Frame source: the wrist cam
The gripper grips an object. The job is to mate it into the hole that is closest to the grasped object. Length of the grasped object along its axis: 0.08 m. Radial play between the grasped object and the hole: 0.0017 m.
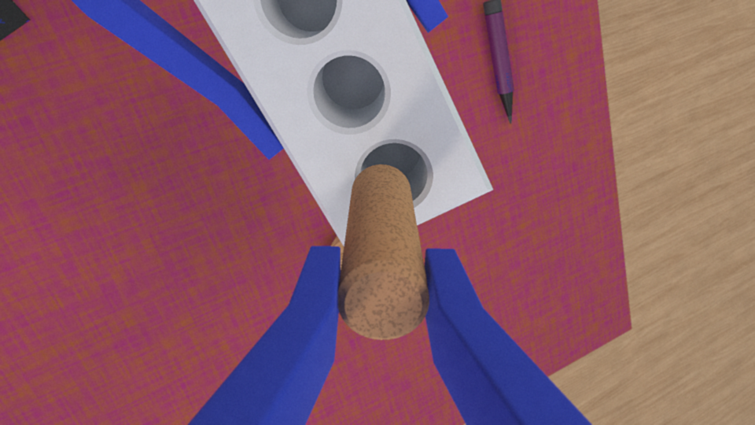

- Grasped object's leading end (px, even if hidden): [381, 191]
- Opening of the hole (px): [393, 177]
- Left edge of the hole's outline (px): [360, 179]
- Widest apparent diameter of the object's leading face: 48 px
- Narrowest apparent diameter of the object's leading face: 45 px
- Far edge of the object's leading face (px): [382, 213]
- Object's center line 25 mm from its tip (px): [381, 216]
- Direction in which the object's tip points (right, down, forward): [0.00, -0.38, 0.92]
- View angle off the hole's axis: 19.2°
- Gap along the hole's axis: 2 mm
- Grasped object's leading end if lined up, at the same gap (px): [394, 179]
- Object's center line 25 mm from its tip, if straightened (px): [381, 217]
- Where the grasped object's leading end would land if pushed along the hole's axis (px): [381, 189]
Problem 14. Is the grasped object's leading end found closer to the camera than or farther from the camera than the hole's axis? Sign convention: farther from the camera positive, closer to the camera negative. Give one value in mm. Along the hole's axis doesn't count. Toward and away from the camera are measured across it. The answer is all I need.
5
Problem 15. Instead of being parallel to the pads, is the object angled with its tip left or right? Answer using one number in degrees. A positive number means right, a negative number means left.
1.0
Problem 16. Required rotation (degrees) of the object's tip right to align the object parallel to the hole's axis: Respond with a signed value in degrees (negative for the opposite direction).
0.0
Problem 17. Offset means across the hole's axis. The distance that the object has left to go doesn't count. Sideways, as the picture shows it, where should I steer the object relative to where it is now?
Further right
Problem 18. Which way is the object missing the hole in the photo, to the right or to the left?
It's missing it to the left.
